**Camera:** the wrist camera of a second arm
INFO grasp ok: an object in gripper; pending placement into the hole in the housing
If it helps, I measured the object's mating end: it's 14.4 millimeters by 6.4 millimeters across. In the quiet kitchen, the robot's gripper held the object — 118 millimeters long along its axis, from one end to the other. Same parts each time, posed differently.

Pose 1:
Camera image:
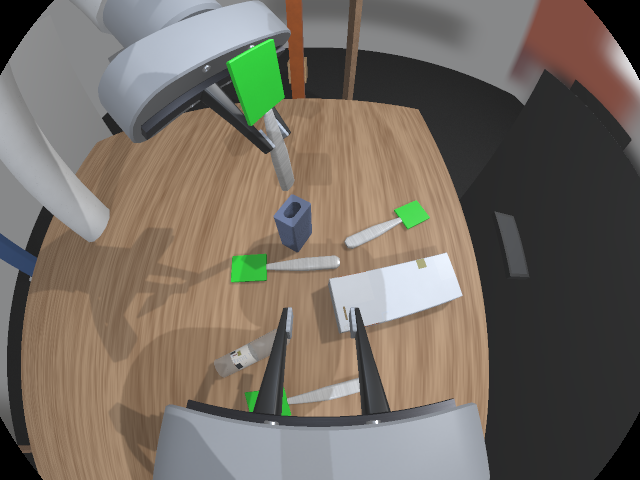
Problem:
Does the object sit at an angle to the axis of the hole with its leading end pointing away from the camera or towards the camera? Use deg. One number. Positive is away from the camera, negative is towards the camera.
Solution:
4
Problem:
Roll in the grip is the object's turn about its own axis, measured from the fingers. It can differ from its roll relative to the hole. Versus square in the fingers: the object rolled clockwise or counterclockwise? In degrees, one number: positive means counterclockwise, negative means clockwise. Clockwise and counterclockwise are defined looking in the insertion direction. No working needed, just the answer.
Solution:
0
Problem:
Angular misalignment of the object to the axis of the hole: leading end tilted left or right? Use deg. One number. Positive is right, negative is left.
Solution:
4
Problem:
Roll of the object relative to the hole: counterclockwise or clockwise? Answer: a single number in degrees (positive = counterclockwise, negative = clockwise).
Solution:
0
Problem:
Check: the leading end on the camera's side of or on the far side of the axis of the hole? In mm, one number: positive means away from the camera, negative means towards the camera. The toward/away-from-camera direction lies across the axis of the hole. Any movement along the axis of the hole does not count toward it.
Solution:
5.7
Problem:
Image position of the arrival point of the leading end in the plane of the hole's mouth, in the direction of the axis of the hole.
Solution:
(291, 204)

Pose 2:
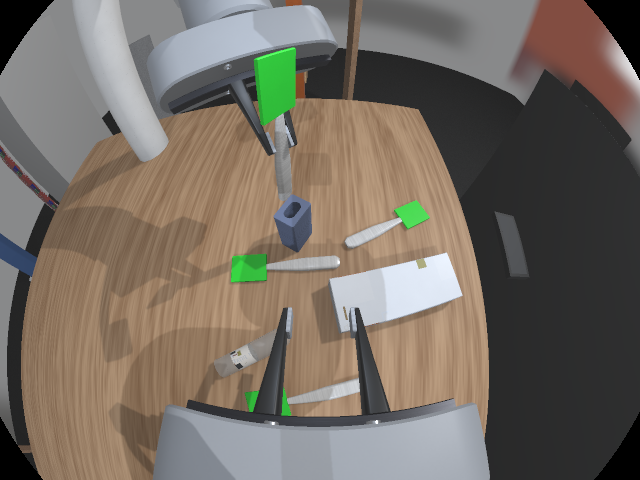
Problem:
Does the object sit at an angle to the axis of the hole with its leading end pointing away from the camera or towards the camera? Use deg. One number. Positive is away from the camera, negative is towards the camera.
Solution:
-3
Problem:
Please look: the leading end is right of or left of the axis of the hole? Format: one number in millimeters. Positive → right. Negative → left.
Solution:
-3.7
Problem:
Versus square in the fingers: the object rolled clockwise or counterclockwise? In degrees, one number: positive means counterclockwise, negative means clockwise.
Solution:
29
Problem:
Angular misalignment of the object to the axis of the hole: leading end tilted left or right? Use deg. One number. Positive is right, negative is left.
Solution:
-4
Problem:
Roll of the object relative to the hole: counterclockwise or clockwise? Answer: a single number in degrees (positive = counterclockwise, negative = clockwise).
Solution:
0
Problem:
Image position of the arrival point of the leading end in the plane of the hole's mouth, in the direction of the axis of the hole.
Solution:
(288, 210)

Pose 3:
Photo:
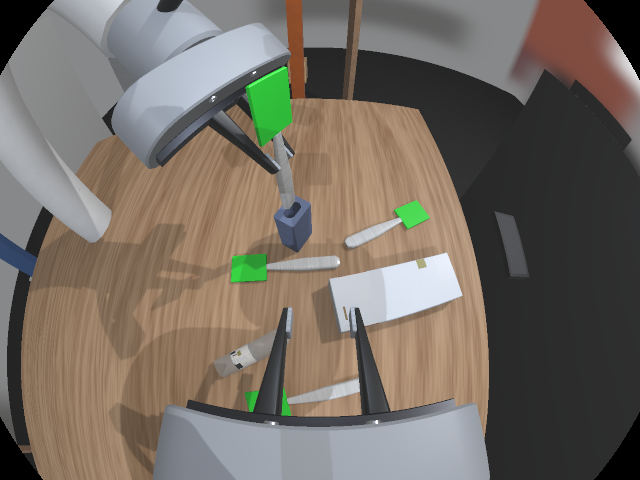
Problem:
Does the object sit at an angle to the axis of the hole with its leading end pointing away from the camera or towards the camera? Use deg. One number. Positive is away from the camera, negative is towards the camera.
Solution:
0
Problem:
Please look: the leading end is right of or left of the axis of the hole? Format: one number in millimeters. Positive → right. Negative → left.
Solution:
-1.9
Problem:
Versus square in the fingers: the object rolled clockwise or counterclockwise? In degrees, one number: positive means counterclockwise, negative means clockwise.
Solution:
0
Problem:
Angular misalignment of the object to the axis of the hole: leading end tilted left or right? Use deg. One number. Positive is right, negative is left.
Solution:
0
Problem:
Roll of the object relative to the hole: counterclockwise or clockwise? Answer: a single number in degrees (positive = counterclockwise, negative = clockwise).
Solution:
0
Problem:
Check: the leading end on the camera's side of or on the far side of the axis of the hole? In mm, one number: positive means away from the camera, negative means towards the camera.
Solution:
-0.3
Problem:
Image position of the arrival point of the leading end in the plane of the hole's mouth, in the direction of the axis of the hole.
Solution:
(290, 210)

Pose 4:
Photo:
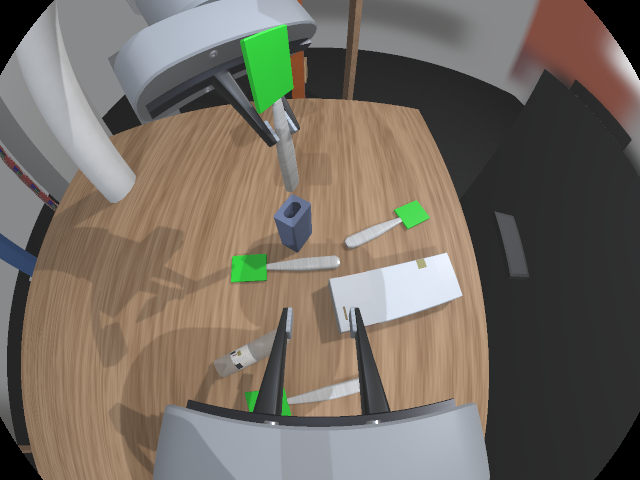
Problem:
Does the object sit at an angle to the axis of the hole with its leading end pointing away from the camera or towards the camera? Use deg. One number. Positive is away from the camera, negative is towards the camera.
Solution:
1
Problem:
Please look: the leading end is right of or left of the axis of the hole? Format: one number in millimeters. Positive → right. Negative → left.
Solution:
3.3
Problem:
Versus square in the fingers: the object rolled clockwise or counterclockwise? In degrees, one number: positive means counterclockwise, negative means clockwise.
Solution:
17
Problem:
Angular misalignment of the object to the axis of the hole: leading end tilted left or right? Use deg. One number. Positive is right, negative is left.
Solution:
2
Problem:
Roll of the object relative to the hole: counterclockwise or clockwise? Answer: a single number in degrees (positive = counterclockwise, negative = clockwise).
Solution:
3
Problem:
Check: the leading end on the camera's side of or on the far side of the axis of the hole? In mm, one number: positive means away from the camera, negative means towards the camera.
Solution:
-3.0
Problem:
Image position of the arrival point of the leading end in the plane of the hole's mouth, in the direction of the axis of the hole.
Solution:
(296, 211)

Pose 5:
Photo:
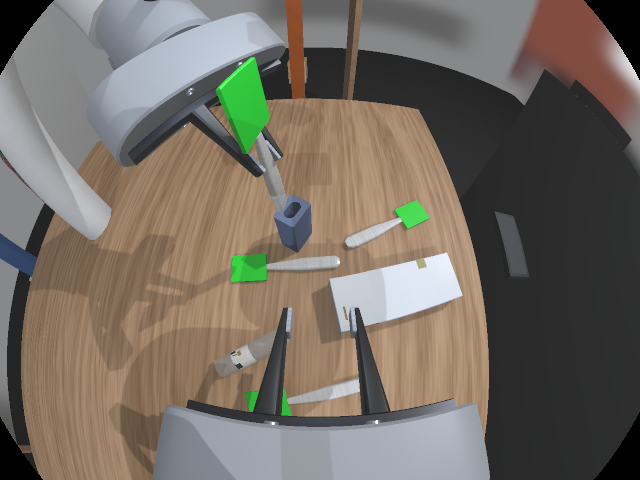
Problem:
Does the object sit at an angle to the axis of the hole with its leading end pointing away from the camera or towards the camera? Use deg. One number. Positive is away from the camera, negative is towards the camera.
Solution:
4
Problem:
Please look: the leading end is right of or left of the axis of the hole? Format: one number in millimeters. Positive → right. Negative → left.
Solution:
-7.8
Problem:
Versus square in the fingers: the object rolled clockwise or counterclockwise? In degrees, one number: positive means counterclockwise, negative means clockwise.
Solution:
19
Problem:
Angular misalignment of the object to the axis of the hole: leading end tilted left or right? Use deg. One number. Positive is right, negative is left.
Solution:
4
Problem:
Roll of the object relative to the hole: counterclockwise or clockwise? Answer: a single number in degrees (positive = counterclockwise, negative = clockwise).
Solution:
16
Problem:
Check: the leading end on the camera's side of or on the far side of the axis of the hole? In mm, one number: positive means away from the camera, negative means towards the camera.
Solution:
-8.7
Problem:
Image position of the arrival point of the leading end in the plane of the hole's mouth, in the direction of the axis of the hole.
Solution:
(285, 219)

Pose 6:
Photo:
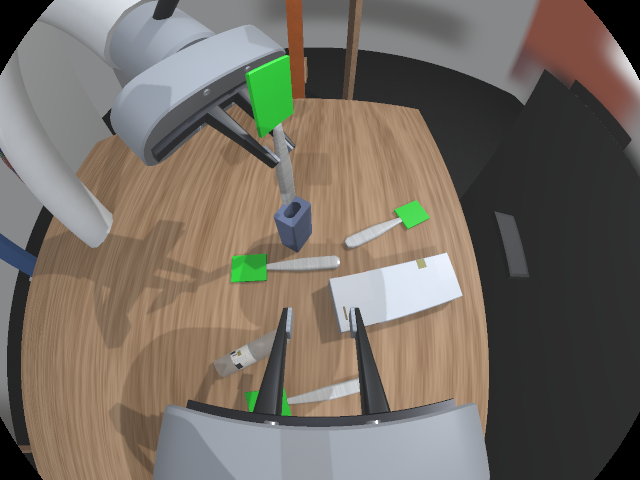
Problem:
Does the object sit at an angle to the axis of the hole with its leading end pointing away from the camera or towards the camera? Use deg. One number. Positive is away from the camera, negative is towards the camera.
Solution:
0
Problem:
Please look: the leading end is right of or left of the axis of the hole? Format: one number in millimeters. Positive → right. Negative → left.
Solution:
-1.3
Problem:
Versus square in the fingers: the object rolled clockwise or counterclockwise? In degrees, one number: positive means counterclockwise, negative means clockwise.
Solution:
0
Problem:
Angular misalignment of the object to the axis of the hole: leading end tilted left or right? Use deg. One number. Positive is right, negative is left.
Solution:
0
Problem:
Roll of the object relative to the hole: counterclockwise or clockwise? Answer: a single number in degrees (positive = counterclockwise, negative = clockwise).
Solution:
0
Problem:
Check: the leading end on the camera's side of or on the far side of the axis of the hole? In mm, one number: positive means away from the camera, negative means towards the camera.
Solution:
-1.2
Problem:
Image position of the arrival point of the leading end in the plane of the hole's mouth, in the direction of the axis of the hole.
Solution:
(291, 211)

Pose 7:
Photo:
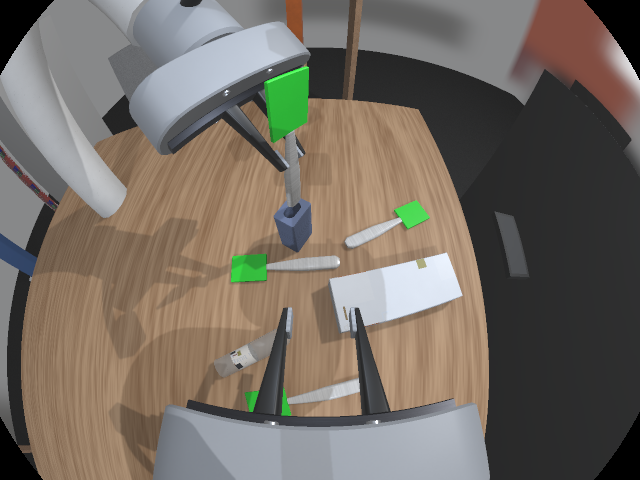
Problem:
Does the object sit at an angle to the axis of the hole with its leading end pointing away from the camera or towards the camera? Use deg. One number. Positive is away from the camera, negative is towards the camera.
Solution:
1
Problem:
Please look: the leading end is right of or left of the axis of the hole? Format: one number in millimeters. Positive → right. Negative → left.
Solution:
2.4
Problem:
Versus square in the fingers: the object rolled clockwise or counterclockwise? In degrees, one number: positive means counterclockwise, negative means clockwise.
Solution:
0
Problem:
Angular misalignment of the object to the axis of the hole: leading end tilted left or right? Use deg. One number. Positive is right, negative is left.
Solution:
-3
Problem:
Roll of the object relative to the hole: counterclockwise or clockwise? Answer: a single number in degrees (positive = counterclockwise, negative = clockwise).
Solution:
-8
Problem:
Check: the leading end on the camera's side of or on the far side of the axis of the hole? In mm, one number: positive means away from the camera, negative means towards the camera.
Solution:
0.8
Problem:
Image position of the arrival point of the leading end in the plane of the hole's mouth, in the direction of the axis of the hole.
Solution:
(294, 208)

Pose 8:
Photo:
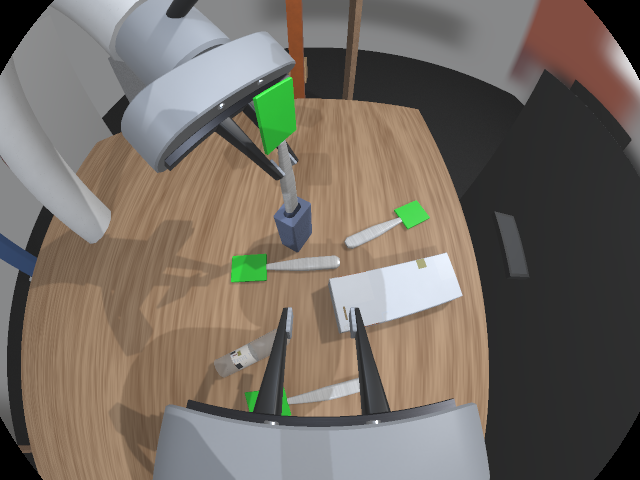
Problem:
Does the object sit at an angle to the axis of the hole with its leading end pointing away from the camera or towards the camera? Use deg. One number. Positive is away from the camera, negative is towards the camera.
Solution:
0
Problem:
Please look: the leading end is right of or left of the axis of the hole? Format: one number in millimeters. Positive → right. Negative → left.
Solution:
0.0
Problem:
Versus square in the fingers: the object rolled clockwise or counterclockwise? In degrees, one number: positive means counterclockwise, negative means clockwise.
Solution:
0
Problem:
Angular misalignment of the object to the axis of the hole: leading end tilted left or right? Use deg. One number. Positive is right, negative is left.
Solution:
0
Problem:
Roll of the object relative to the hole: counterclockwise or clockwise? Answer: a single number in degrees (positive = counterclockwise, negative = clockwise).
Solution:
0
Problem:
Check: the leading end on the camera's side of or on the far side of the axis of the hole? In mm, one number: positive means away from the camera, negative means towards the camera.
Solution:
0.0
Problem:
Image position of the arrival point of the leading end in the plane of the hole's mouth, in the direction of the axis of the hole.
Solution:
(292, 209)
